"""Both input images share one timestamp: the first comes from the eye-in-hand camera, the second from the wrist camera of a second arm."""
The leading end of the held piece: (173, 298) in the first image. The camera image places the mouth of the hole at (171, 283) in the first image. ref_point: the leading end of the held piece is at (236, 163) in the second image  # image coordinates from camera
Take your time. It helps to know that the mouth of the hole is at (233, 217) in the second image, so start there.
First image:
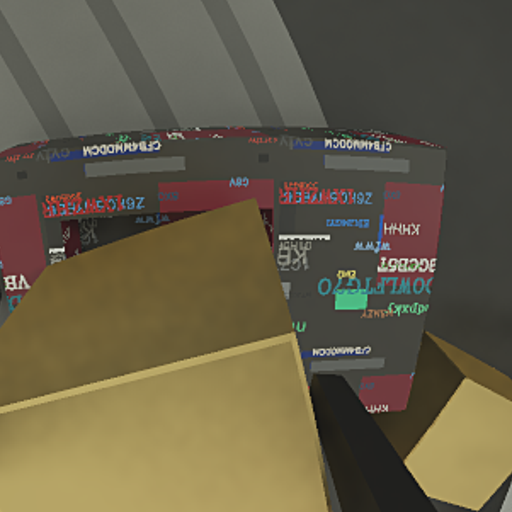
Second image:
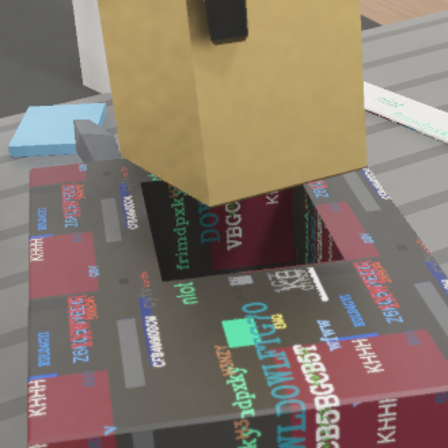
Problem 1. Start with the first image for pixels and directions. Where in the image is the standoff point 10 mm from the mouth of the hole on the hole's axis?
(172, 297)

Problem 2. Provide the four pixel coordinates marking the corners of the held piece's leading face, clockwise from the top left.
(51, 266), (253, 200), (291, 333), (107, 380)

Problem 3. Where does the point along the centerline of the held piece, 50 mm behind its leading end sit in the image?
(151, 421)

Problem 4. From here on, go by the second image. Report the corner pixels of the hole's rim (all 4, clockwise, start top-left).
(140, 182), (292, 164), (345, 259), (162, 282)

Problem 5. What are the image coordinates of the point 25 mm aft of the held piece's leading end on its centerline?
(225, 58)

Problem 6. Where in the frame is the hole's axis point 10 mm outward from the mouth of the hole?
(231, 180)

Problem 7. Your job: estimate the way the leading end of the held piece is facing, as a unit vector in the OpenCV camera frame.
[0.12, 0.88, 0.45]

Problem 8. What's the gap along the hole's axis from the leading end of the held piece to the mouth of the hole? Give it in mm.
14.2 mm

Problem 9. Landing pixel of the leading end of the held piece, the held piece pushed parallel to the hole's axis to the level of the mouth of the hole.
(238, 217)

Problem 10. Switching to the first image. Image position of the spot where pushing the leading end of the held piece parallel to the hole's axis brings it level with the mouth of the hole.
(171, 279)

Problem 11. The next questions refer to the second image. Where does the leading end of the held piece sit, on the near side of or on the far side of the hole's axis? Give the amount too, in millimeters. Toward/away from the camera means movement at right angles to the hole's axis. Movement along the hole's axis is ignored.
Far side, 0.2 mm

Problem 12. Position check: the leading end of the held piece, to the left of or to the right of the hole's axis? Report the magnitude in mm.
Right, 1.3 mm

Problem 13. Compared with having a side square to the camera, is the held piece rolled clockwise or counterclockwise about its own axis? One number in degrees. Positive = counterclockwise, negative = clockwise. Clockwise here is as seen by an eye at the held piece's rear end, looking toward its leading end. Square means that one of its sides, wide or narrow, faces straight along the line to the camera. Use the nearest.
24

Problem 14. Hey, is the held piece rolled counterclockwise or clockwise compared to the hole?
Counterclockwise

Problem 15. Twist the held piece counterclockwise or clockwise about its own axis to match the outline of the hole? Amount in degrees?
Clockwise, 17°

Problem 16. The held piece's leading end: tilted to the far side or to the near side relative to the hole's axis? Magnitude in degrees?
Near side, 6°

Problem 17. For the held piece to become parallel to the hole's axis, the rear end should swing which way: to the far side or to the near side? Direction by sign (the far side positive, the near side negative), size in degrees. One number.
-6

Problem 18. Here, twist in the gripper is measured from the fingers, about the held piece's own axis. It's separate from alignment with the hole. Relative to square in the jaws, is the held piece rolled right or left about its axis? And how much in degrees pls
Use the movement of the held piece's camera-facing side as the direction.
Right, 23°
